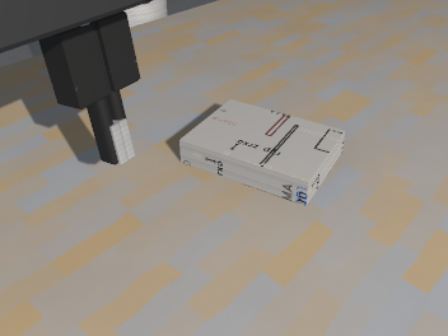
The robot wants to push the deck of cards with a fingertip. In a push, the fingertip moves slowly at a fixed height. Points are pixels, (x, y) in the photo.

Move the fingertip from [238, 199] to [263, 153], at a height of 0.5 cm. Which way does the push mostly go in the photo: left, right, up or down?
up

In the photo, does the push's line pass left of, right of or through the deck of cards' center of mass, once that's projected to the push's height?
Through it

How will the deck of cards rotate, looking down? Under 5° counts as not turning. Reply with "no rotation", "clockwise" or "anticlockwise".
no rotation
